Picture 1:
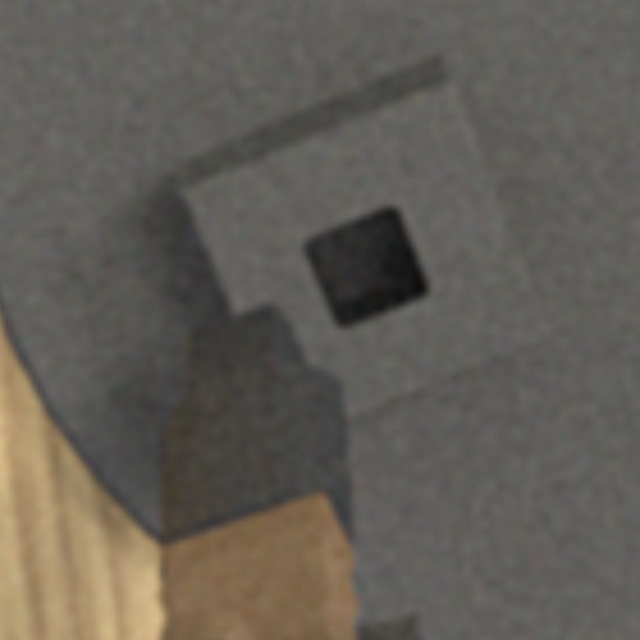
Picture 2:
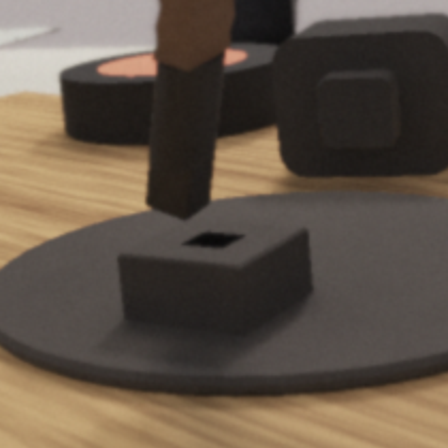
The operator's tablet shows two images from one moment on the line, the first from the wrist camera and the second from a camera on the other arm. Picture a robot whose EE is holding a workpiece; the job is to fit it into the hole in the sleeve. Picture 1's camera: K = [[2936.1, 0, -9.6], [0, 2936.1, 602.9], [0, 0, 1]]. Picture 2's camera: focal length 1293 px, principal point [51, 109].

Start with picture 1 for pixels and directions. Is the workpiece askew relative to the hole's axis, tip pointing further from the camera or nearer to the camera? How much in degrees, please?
16.9° nearer

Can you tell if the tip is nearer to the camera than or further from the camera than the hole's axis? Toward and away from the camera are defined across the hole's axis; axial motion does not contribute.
further

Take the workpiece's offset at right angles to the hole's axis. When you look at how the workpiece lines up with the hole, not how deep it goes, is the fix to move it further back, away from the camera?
No

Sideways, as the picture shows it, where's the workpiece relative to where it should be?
Too far left

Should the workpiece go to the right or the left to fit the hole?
It should go to the right.
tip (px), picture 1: [250, 354]
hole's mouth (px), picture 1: [366, 268]
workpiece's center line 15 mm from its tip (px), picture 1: [254, 492]
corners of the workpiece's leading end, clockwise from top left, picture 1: [182, 333], [277, 297], [316, 375], [223, 410]
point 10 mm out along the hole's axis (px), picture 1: [374, 309]
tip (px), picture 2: [177, 205]
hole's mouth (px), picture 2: [213, 239]
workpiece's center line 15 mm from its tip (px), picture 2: [187, 98]
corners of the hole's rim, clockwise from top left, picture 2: [178, 244], [204, 231], [247, 235], [222, 249]
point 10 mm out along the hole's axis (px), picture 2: [206, 168]
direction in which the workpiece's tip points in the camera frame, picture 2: [-0.04, 0.91, 0.41]
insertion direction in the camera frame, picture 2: [0.11, 0.98, 0.16]
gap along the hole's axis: 7.2 mm
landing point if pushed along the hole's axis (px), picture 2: [182, 258]
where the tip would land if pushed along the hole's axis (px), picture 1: [248, 324]

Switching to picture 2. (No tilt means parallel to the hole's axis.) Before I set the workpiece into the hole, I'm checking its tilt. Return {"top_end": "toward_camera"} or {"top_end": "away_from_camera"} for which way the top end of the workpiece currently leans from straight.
{"top_end": "toward_camera"}

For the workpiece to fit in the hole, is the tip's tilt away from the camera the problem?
Yes

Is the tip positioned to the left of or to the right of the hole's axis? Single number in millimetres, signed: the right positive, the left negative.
-4.3

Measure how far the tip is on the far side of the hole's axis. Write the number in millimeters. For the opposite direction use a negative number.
-7.4

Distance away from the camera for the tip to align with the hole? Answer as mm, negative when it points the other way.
7.4
